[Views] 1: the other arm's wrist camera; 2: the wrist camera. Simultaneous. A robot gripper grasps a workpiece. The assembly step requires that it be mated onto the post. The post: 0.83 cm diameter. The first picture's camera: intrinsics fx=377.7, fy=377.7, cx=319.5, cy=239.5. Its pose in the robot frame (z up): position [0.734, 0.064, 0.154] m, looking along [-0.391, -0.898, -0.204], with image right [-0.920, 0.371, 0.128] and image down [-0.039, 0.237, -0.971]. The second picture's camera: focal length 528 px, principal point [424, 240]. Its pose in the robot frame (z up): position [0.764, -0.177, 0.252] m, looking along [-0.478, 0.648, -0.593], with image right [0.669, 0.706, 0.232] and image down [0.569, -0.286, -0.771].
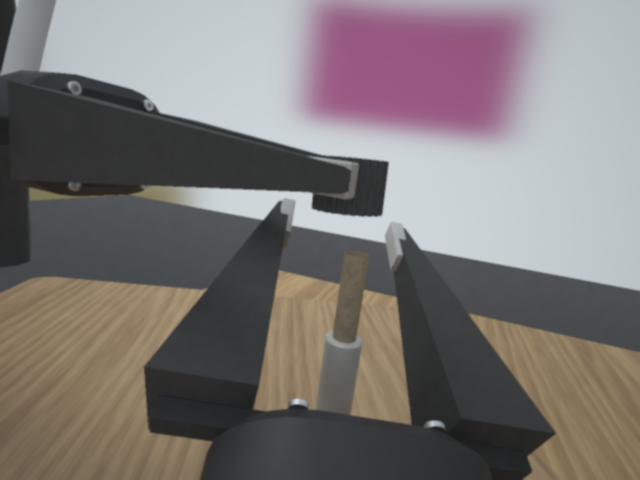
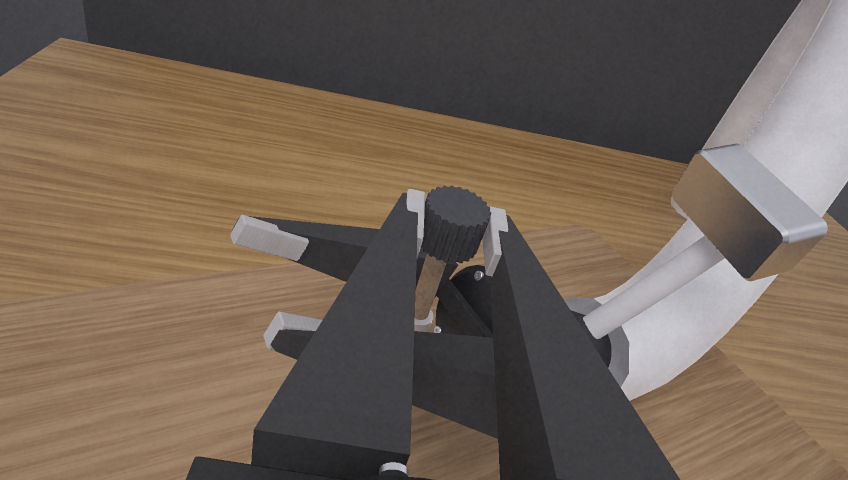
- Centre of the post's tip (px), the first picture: [357, 253]
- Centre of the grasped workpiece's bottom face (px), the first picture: [346, 211]
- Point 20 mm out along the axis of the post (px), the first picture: [366, 193]
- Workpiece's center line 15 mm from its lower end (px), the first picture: [351, 164]
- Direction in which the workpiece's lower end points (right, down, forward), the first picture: [-0.09, 0.98, 0.19]
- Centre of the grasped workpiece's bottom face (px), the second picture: [446, 241]
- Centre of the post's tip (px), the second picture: [436, 259]
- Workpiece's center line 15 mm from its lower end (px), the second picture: [457, 209]
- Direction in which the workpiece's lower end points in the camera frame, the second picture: [-0.23, 0.75, 0.62]
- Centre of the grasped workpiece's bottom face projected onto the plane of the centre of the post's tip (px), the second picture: [437, 268]
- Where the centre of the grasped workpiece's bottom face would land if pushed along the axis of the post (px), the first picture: [341, 250]
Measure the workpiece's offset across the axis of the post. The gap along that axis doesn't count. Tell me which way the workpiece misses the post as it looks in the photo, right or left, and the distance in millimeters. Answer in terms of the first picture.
Left, 5.4 millimeters
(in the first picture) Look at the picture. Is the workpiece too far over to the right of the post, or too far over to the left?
left
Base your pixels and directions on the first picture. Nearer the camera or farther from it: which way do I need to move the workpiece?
Nearer the camera.
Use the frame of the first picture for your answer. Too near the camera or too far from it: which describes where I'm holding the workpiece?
Too far from it.
